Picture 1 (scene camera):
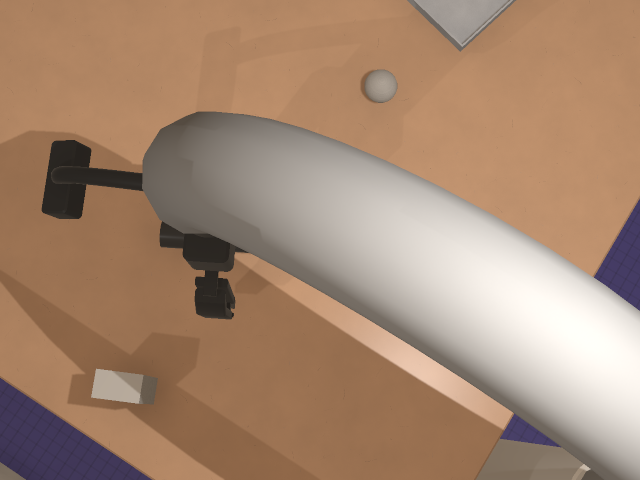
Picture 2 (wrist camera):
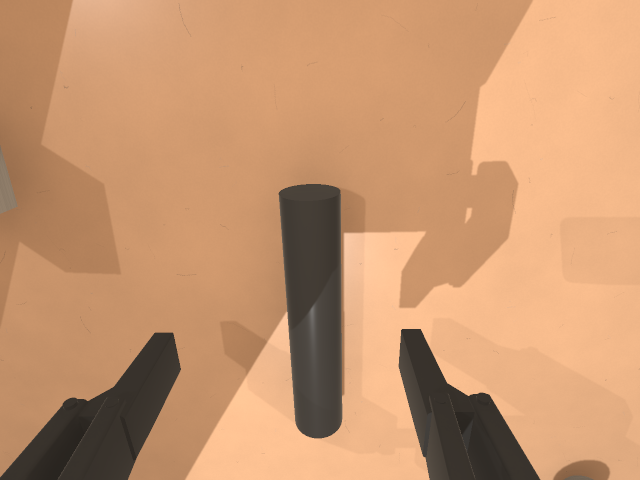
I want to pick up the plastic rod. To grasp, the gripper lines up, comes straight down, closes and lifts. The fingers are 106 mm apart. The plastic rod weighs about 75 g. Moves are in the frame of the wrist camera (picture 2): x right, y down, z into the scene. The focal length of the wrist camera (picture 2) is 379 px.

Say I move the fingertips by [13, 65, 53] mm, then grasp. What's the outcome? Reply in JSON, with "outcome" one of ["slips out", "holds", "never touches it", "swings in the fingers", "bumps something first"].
{"outcome": "never touches it"}

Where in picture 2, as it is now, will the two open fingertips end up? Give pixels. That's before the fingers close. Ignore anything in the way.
[230, 432] and [403, 430]

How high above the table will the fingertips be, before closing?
11 mm
